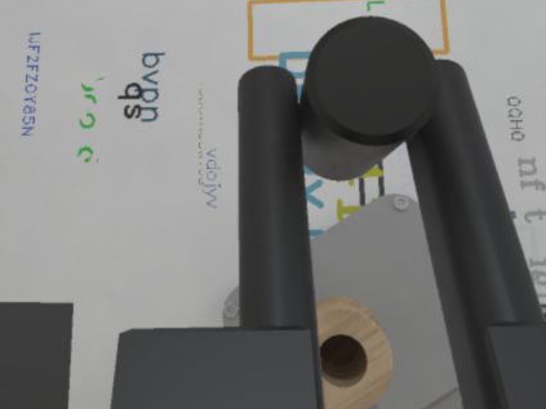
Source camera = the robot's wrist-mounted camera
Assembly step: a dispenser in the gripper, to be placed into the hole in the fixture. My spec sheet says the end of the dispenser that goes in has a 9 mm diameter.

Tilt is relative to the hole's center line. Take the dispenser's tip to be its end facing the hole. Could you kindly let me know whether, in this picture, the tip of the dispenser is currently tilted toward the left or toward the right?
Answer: The tip is tilted toward the left.

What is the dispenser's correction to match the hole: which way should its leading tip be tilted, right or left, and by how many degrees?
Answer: Right, 4.1 degrees

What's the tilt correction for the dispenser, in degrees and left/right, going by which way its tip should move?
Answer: 4.1° right

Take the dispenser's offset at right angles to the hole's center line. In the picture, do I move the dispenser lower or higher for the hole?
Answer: Move it lower in the picture.

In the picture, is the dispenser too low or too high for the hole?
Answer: It's too high in the picture.

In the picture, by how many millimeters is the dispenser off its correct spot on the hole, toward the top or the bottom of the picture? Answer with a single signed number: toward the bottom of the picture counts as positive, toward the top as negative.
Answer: -43.1 mm

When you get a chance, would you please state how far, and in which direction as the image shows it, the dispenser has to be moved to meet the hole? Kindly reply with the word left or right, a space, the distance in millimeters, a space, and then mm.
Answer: right 4.7 mm

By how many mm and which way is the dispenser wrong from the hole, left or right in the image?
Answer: 4.7 mm left

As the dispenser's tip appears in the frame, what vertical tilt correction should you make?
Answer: Tip tilted down
